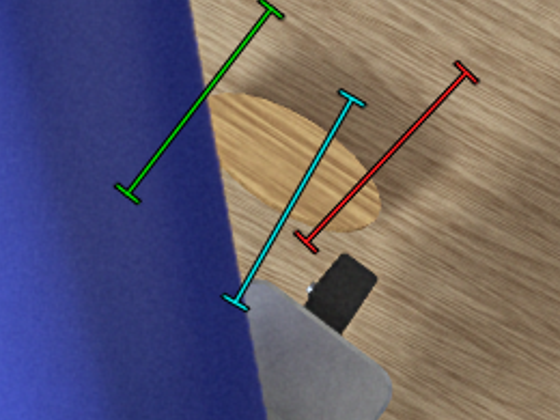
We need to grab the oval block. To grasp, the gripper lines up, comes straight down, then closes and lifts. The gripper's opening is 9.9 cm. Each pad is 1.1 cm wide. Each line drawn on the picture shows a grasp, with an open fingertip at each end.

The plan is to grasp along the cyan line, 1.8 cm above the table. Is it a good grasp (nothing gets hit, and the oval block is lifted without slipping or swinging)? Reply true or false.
true
